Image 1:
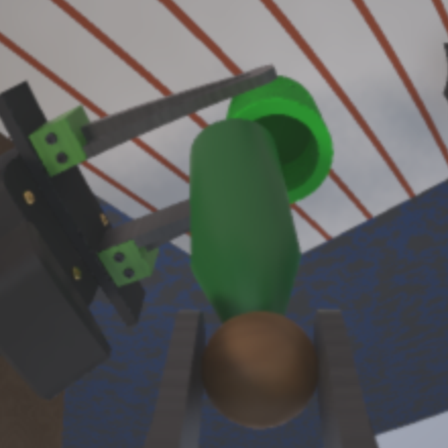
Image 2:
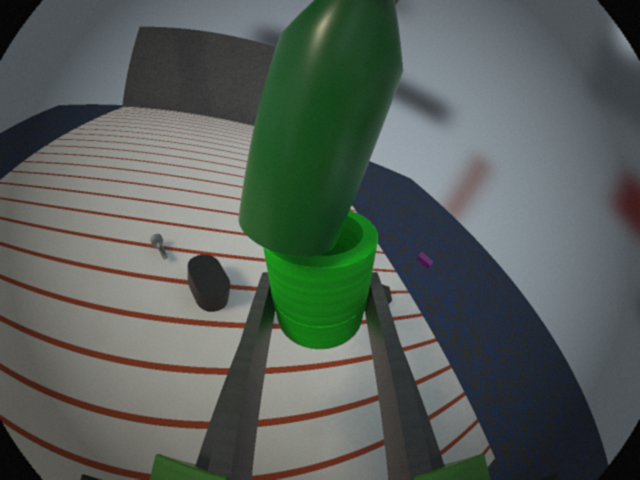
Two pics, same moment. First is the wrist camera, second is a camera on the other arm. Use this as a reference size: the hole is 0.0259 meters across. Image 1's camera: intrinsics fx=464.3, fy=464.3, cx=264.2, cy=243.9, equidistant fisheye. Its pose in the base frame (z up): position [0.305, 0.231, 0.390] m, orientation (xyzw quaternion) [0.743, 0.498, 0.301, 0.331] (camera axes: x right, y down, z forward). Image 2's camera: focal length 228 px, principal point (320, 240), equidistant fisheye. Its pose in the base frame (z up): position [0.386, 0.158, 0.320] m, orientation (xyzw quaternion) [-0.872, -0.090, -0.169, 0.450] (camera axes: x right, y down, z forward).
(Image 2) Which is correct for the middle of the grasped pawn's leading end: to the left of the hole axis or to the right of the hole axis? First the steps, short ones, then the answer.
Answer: Leading end at (288, 225), hole at (320, 229)
Gap along the axis ≈ 7.8 mm
Pushed straight in, it lands at (291, 251)
Its miss has a component of 29.7 px to the left
Scale that way ≈ 3.58 px/mm
Offset = 29.7 / 3.58 = 8.3 mm
So: Left

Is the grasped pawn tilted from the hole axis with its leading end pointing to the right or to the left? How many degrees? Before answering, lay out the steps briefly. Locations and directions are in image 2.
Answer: Leading end at (288, 225)
50 mm back along its center line: (355, 15)
If it were straight, that would be at (281, 6)
The difference has a component of 75.1 px to the right
At about 5.19 px/mm, that's 75.1 / 5.19 = 14.5 mm
Its tail end leans asin(14.5 / 50) = 17° that way, so its leading end points to the left
So: Left, 17°

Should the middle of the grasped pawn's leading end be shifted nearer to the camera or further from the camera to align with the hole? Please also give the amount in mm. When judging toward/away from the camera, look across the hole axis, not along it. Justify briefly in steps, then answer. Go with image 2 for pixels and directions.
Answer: Image 2: leading end at (288, 225), hole at (320, 229)
Image 1: leading end at (233, 154), hole at (276, 155)
Let g be the gap along the axis, d the offset away from image 2's camera, and s the offset to the right in image 2
s ≈ -8.3 mm
In image 2 it looks 1.2 mm out along the axis: 0.86 g + 0.52 d + 0.04 s = 1.2
In image 1 it looks -12.2 mm across the axis (right is positive): 0.95 d + 0.31 s = -12.2
Solving: g = 7.9 mm, d = -10.1 mm
So: Further, 10.1 mm
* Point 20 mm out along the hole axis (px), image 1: (279, 181)
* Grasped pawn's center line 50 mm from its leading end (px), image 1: (250, 296)
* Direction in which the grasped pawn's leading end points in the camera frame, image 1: [-0.12, -0.73, 0.67]
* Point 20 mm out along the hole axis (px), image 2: (320, 164)
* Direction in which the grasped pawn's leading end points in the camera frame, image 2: [-0.29, 0.80, 0.53]
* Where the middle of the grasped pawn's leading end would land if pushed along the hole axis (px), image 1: (234, 144)

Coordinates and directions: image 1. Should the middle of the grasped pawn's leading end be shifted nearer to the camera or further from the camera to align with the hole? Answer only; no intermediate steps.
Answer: Further
